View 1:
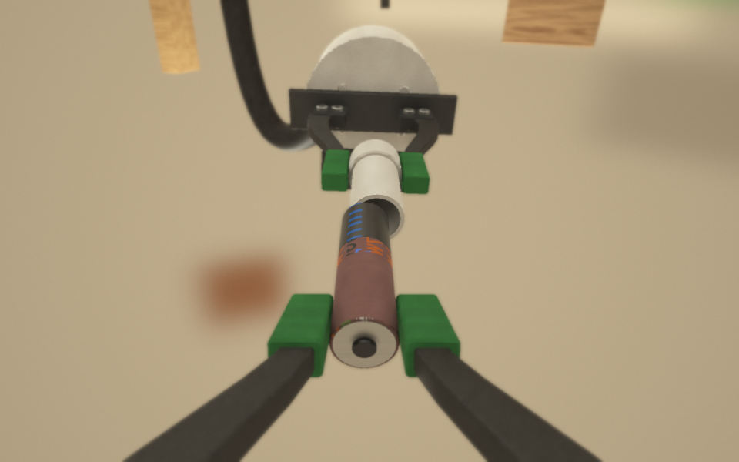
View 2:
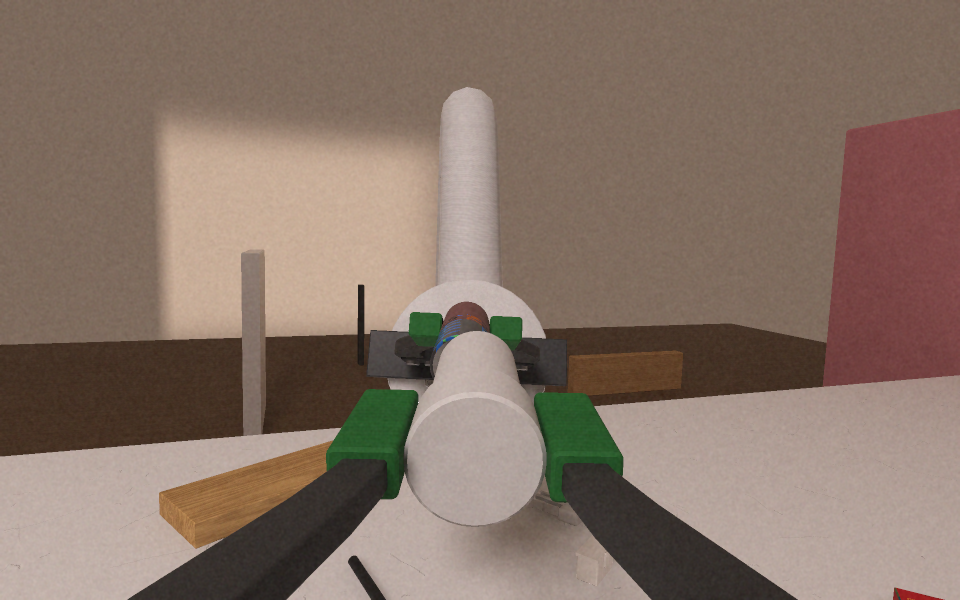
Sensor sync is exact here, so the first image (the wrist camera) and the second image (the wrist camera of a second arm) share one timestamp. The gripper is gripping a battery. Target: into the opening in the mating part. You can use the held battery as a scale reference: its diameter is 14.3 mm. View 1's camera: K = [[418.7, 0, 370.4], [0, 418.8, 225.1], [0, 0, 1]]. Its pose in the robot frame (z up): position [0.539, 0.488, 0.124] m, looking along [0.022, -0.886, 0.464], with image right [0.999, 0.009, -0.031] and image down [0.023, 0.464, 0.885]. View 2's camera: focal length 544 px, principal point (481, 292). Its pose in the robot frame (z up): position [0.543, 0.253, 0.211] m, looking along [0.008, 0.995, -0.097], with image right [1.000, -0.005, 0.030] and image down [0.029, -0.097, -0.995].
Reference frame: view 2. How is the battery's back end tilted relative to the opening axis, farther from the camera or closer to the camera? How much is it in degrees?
farther, 1 degree

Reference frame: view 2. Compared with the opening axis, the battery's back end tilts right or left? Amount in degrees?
0 degrees
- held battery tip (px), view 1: (365, 222)
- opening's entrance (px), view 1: (376, 219)
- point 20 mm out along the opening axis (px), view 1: (378, 256)
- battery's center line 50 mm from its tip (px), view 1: (364, 345)
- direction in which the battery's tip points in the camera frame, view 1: [-0.01, -0.50, 0.87]
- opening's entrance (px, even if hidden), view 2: (476, 368)
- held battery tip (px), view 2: (460, 365)
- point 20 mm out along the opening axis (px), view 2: (477, 346)
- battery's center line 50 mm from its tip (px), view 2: (466, 323)
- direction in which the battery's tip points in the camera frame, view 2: [0.00, 0.14, -0.99]
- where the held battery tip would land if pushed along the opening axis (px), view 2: (460, 368)
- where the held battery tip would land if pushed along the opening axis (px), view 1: (365, 218)
